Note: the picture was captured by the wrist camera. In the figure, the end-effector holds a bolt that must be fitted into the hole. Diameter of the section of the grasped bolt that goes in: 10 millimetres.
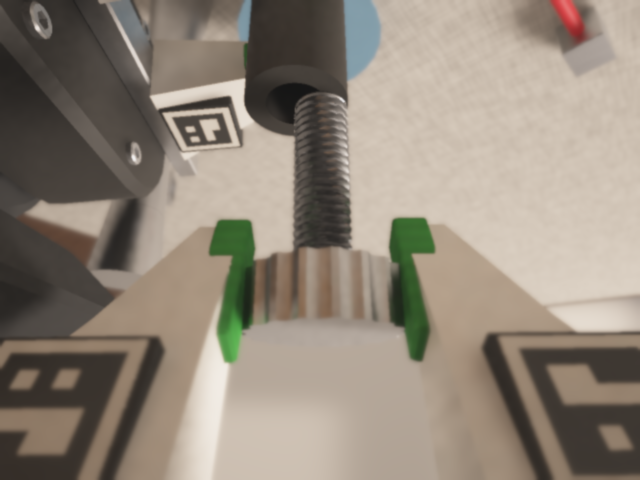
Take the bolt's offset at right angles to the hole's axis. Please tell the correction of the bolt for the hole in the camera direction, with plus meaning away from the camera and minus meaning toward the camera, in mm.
-0.7 mm
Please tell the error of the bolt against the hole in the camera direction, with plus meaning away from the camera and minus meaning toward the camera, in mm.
+0.7 mm
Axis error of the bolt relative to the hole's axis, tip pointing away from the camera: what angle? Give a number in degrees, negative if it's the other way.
0
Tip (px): (321, 108)
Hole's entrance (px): (296, 105)
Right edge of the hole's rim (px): (327, 105)
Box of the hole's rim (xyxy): [265, 82, 326, 124]
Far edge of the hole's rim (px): (297, 124)
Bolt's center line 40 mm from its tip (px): (323, 324)
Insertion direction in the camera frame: [-0.01, -0.92, 0.39]
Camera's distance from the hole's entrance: 8.1 cm
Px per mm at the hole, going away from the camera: 3.7
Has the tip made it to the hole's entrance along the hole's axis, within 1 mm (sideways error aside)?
Yes
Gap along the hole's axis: 0.1 mm
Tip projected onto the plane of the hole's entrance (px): (321, 107)
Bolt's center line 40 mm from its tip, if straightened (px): (323, 324)
